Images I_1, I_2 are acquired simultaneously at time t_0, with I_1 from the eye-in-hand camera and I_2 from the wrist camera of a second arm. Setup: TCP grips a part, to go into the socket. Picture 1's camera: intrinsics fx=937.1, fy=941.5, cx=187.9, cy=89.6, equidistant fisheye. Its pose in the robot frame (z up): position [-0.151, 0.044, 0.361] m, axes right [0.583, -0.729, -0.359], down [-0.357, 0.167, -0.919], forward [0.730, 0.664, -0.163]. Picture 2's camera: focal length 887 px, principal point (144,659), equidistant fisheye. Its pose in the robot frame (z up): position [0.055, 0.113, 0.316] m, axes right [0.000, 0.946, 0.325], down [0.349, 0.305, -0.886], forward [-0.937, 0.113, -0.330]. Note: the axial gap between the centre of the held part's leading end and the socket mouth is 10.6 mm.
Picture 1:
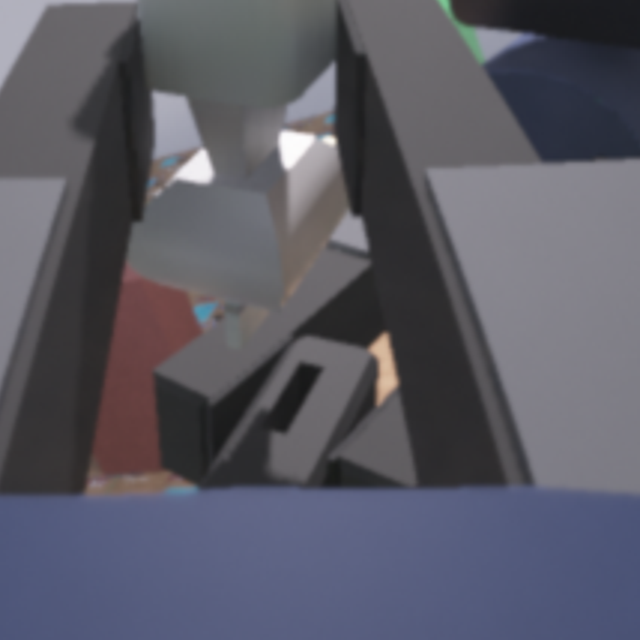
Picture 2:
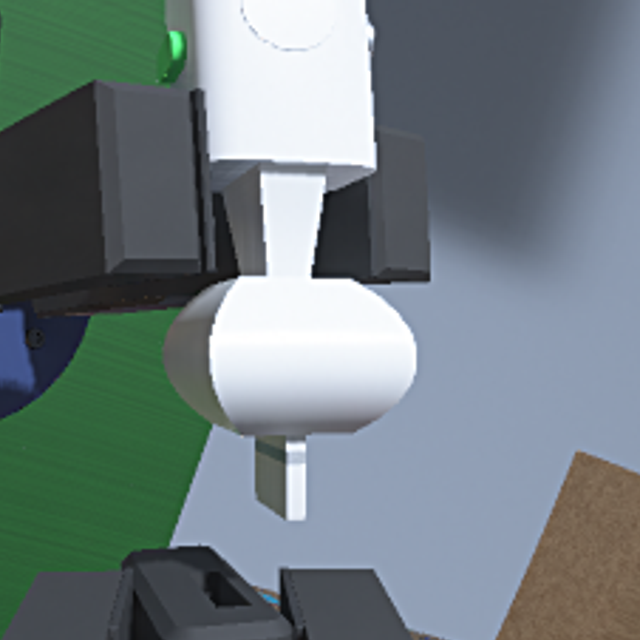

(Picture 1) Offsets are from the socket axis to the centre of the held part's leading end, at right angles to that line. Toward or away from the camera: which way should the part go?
Toward the camera
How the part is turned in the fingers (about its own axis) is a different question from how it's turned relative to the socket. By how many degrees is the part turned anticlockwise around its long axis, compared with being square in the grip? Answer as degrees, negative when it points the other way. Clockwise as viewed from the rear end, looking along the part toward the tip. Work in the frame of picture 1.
-25
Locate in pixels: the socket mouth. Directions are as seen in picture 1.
(293,396)
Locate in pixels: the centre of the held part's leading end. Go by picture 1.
(254,322)
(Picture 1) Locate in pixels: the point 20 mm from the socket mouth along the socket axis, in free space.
(292,292)
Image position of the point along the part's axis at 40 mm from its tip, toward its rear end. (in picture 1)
(244,80)
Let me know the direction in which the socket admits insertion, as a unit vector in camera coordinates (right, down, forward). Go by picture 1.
[0.07, 0.92, 0.39]
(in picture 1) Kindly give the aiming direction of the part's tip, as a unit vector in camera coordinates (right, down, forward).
[0.07, 0.92, 0.39]
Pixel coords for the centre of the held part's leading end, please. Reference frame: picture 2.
(279,509)
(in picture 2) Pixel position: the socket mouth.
(218,588)
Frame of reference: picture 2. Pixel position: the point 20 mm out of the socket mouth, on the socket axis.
(214,435)
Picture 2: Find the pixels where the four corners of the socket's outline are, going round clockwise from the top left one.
(189,573), (219,571), (251,605), (217,608)
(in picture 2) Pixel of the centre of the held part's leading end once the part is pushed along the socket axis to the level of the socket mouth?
(279,589)
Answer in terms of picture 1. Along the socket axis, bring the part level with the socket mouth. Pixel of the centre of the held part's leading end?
(256,374)
